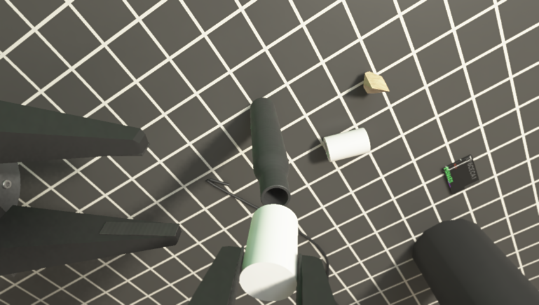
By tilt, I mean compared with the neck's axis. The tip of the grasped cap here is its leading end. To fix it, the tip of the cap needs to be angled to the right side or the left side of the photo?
It needs to be angled to the left side.

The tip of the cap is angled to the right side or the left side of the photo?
It is angled to the right side.

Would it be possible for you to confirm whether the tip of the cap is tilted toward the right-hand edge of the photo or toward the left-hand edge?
It is tilted toward the right-hand edge.

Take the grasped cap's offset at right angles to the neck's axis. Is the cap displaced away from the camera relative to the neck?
Yes

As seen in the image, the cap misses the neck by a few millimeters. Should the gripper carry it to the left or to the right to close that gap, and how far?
To the right, 1.9 mm

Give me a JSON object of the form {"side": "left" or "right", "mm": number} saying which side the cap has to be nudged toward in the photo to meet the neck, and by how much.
{"side": "right", "mm": 1.9}
